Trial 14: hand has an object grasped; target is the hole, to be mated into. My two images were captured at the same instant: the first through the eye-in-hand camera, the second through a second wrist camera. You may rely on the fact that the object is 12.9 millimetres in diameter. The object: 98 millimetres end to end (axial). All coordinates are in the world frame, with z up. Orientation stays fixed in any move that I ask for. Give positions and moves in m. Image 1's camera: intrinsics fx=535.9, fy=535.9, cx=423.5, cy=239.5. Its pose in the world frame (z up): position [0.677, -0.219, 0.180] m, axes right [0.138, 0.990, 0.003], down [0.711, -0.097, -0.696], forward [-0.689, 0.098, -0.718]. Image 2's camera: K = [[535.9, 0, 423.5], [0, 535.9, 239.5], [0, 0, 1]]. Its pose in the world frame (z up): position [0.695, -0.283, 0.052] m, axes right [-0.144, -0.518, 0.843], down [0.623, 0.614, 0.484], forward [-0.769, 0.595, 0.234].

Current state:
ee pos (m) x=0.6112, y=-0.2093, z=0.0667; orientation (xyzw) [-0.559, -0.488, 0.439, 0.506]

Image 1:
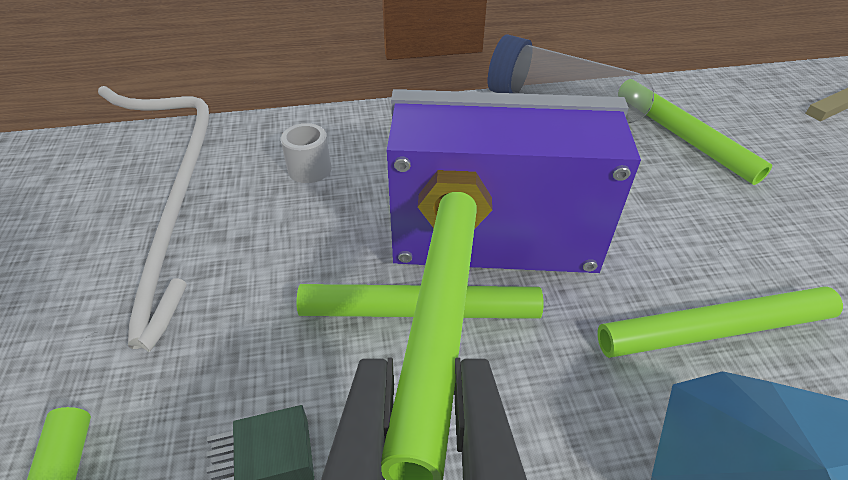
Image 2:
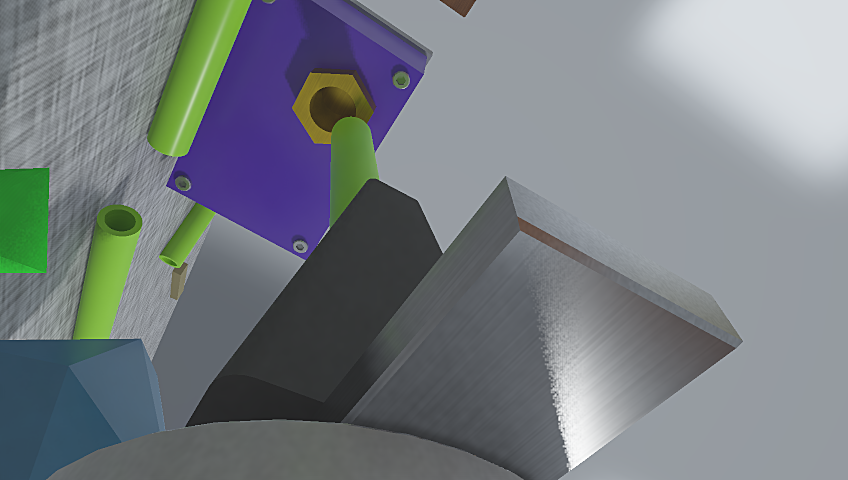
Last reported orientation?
[-0.559, -0.488, 0.439, 0.506]
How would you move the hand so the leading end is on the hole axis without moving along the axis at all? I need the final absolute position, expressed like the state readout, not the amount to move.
x=0.6110, y=-0.2101, z=0.0574
